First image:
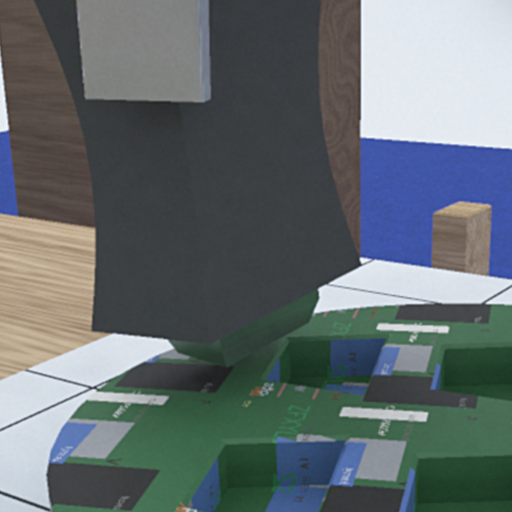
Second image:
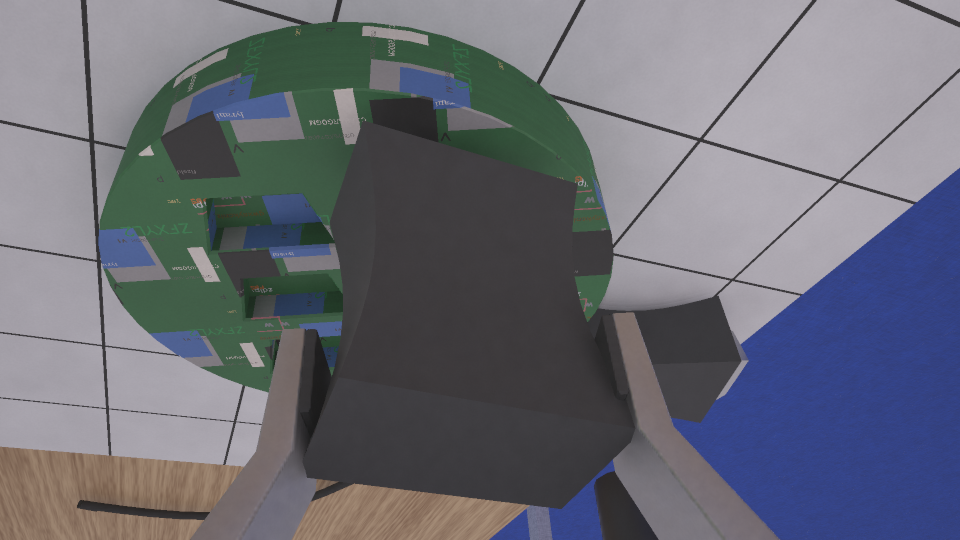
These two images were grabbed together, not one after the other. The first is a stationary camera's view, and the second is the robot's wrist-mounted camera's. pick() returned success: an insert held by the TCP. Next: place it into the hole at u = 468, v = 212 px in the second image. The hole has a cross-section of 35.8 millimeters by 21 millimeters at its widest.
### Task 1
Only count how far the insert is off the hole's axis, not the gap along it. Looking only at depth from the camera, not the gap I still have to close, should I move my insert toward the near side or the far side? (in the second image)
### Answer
Toward the far side.
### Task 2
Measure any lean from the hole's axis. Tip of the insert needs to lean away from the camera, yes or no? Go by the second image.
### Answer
No
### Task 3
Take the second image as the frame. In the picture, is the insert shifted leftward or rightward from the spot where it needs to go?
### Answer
It's shifted leftward.
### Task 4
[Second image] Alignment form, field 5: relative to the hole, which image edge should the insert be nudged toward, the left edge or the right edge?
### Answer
Right edge
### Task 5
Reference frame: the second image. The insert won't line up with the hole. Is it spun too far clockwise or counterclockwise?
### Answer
It's spun 23° too far clockwise.
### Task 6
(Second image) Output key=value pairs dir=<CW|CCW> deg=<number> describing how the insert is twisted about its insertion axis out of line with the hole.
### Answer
dir=CW deg=23
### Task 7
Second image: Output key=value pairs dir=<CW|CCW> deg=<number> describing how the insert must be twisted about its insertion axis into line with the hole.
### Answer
dir=CCW deg=23
